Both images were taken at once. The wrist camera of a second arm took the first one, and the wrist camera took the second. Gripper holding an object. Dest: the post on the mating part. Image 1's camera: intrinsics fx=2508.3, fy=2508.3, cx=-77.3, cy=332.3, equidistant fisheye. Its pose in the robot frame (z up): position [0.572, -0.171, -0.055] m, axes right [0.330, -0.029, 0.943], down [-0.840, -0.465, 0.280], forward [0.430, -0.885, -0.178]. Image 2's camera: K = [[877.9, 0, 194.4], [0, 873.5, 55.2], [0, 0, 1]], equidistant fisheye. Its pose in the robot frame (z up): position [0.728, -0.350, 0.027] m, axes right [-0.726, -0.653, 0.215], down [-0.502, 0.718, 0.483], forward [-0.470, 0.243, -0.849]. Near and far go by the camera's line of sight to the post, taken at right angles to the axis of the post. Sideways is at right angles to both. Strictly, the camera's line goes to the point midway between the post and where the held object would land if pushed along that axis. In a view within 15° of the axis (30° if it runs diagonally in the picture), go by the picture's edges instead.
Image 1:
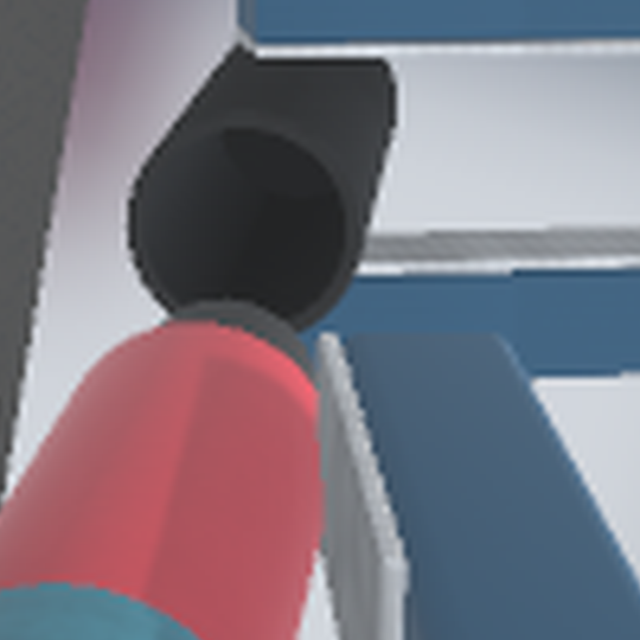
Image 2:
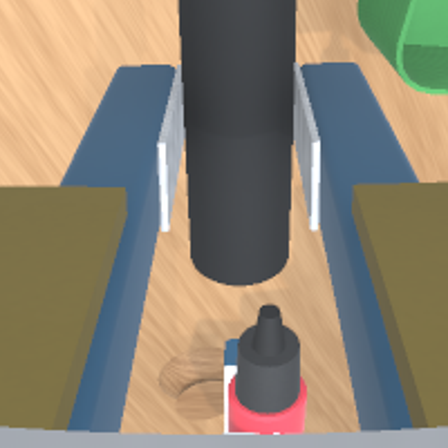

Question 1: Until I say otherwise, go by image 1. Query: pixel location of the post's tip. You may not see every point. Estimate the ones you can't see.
(239, 352)
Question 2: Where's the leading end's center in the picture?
(244, 229)
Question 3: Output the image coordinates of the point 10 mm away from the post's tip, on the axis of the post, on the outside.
(257, 309)
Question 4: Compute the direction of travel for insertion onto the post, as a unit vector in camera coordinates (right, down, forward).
[-0.23, 0.25, -0.94]
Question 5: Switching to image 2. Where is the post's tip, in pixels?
(269, 311)
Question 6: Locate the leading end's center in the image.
(239, 253)
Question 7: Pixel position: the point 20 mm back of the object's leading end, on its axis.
(238, 143)
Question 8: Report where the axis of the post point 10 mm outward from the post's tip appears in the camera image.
(271, 264)
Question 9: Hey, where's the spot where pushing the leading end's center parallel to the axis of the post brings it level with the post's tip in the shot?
(239, 307)
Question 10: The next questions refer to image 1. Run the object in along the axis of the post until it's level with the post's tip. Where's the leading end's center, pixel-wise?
(223, 272)
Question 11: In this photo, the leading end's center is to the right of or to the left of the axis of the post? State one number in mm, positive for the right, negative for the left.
-3
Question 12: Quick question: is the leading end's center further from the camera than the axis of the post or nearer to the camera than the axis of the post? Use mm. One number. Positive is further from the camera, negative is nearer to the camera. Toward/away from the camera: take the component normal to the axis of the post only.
-4
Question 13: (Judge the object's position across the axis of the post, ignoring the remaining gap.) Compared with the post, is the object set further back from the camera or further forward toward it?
Further forward
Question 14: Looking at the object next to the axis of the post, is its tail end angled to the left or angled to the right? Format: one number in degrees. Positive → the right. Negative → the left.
0
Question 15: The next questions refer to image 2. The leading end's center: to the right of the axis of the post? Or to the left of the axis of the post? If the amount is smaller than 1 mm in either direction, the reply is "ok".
Left
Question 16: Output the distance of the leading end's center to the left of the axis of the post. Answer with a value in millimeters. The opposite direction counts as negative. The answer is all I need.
+5
